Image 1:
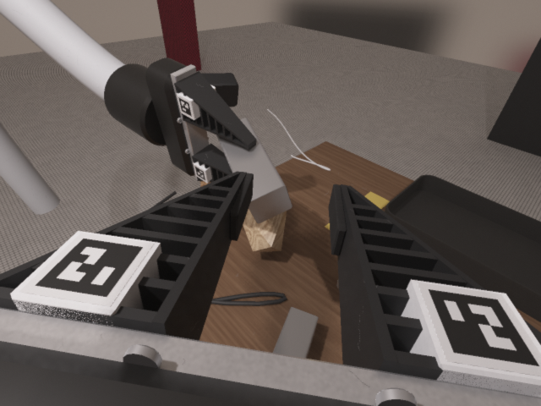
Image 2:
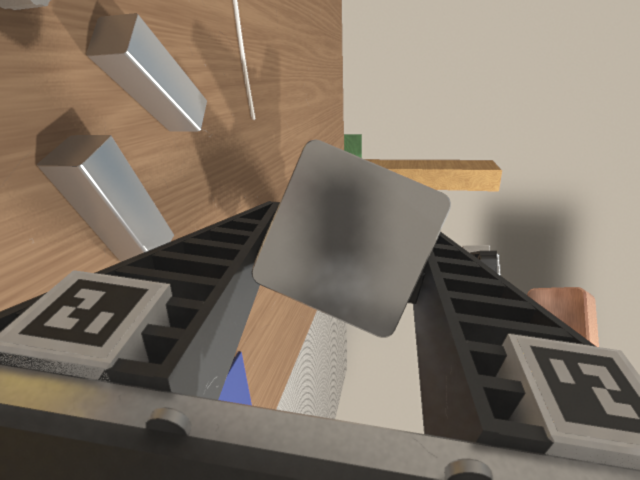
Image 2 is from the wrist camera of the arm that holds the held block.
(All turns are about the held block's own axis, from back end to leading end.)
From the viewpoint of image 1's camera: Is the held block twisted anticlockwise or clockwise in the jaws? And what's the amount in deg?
16 degrees anticlockwise

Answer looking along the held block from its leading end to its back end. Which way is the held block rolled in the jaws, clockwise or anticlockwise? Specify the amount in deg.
16 degrees anticlockwise
